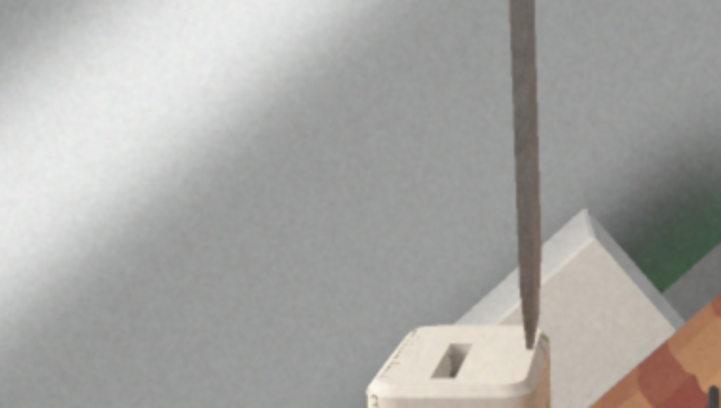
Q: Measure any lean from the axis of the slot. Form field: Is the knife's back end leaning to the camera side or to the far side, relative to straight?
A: The back end leans 6° to the camera side.
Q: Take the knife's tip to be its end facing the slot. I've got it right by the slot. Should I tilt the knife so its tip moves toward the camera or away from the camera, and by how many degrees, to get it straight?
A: Tip toward the camera, 6°
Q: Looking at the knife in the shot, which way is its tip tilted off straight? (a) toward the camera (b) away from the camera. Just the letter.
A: b
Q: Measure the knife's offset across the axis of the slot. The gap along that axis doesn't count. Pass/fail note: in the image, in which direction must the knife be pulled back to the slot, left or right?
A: Left
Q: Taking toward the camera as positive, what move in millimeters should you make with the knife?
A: -1.6 mm
